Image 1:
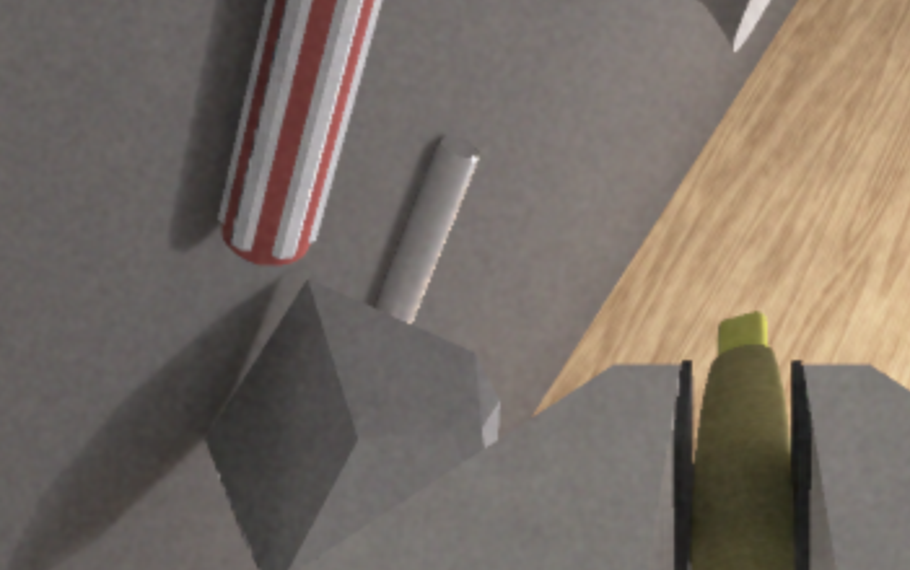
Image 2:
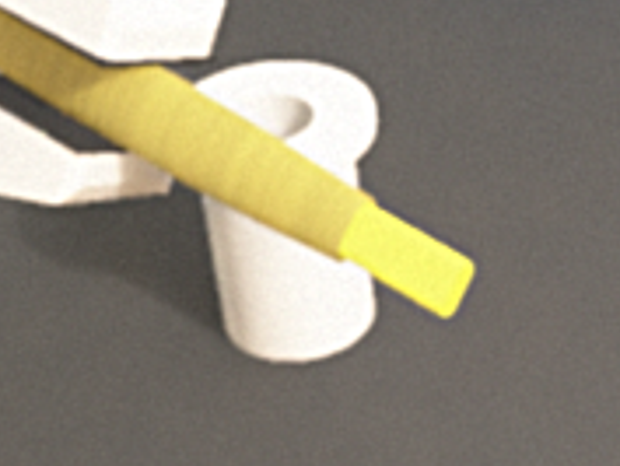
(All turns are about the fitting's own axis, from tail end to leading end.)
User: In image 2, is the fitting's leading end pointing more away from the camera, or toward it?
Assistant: Toward

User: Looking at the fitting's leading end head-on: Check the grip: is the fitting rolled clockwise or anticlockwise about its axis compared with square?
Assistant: Clockwise

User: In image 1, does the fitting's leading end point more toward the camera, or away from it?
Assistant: Away

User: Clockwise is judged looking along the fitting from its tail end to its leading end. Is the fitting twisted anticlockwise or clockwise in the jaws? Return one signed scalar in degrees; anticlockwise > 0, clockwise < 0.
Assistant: +16

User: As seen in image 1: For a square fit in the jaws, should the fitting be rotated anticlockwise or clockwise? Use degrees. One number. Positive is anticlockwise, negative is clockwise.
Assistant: -16

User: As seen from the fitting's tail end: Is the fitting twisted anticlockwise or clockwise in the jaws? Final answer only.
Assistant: Anticlockwise
